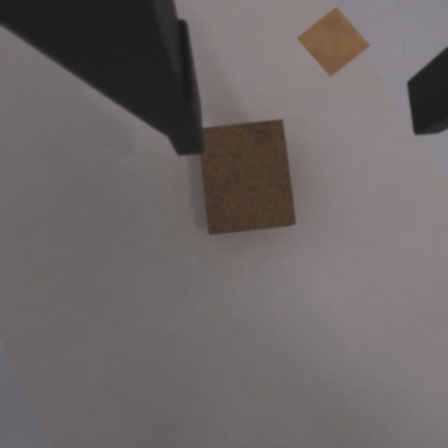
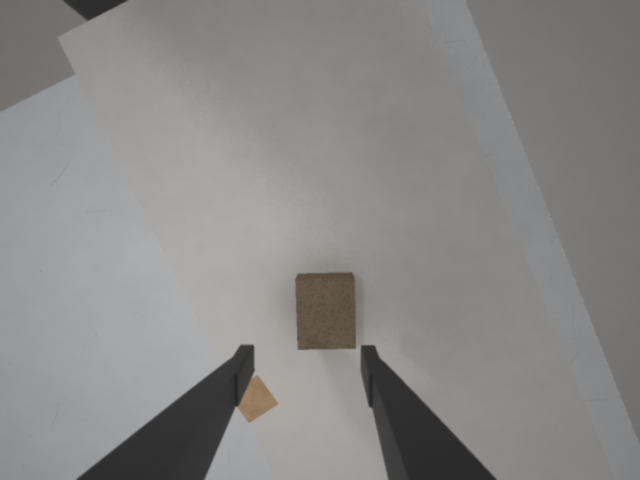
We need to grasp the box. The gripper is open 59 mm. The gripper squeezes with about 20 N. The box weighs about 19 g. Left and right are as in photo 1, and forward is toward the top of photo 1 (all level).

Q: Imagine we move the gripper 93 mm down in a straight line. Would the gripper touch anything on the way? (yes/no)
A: yes
